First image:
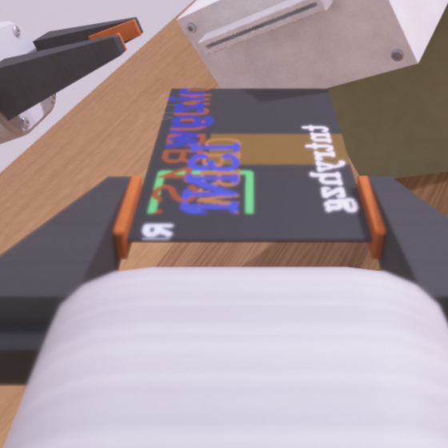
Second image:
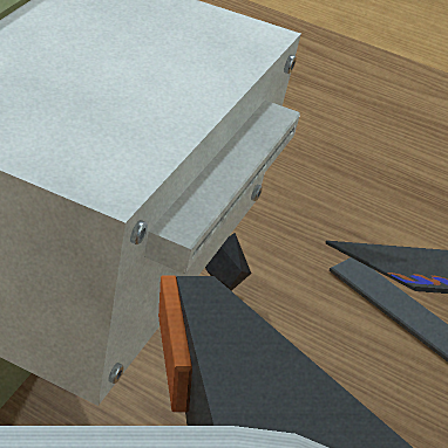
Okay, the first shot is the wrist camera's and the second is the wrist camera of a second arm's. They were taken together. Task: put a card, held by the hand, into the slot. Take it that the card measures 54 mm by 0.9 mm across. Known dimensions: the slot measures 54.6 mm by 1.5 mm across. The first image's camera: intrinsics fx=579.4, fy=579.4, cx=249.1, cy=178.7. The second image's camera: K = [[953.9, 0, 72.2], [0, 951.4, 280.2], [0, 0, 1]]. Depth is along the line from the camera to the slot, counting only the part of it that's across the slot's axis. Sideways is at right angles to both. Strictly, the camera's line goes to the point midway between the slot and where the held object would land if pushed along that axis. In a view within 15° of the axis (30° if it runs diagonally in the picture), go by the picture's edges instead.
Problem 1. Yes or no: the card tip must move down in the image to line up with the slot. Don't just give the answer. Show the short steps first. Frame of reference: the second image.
Tip at (363, 262), slot at (248, 186)
Gap along the axis ≈ 26.9 mm
Pushed straight in, it lands at (246, 215)
Its miss has a component of 27.8 px down in the image
Scale that way ≈ 4.69 px/mm
Offset = 27.8 / 4.69 = 5.9 mm
So: No
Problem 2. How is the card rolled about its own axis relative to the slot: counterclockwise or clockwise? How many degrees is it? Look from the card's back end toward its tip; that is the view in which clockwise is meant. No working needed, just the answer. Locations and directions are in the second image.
Clockwise, 31°
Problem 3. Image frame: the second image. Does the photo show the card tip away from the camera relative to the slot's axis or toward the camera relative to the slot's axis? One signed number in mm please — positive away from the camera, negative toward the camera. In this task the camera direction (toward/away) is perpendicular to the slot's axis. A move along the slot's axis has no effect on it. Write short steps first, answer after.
The second image: tip at (363, 262), slot at (248, 186)
The first image: tip at (249, 89), slot at (256, 27)
Let g be the gap along the axis, d the offset away from the second image's camera, and s the offset downward in the second image
s ≈ 5.9 mm
In the second image it looks 28.4 mm out along the axis: 0.98 g + 0.21 d = 28.4
In the first image it looks 12.0 mm across the axis (right is positive): 0.85 d + 0.53 s = 12.0
Solving: g = 26.7 mm, d = 10.4 mm
So: 10.4
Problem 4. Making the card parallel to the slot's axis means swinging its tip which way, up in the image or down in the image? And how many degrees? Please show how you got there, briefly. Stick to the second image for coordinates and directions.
Tip at (363, 262)
10 mm back along its center line: (410, 266)
If it were straight, that would be at (410, 280)
The difference has a component of 13.6 px up in the image
At about 4.81 px/mm, that's 13.6 / 4.81 = 2.8 mm
Its back end leans asin(2.8 / 10) = 16° that way, so its tip points down in the image
So: Up, 16°
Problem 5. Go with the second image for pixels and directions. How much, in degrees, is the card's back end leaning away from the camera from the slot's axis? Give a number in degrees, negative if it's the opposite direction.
26
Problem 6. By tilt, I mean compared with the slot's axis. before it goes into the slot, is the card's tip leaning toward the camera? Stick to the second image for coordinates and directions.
yes
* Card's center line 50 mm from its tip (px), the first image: (249, 160)
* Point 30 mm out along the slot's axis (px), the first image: (218, 71)
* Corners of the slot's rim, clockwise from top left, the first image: (206, 45), (313, 3), (315, 6), (208, 48)
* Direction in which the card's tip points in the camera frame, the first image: [0.00, -0.52, 0.85]
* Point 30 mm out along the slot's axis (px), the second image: (387, 240)
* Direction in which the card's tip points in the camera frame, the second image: [-1.00, -0.08, -0.06]
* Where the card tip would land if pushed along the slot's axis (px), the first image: (281, 48)
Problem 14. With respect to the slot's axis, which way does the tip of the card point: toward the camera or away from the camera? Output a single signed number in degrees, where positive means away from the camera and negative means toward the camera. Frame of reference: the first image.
28
